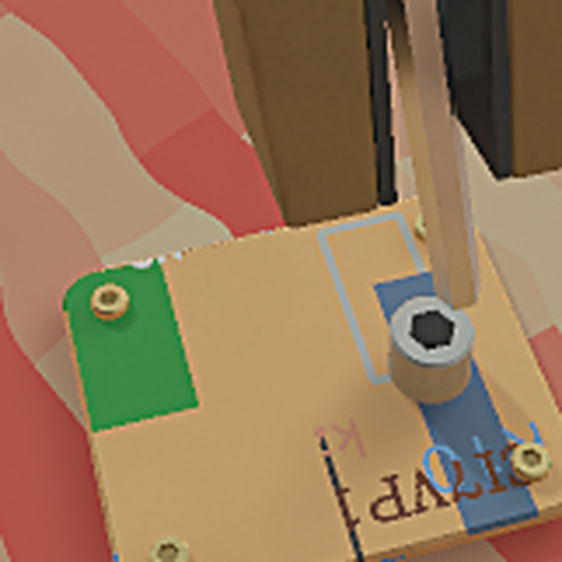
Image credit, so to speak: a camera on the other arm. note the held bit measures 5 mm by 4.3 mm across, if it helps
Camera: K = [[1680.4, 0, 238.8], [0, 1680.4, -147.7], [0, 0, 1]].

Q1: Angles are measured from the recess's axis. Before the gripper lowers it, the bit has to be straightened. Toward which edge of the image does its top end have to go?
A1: Right
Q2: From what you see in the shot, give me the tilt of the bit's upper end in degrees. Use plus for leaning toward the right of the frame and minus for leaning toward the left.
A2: -6°
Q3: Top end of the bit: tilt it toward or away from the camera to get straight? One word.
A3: away
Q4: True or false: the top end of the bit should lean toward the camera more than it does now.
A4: False
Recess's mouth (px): (431, 329)
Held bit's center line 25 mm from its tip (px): (441, 177)
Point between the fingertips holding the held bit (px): (409, 128)
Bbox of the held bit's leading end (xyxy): [436, 269, 480, 311]
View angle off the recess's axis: 35°
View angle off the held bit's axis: 25°
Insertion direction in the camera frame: [0.03, 0.77, 0.64]
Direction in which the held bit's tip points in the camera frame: [0.17, 0.63, 0.76]
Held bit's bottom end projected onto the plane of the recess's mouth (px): (455, 332)
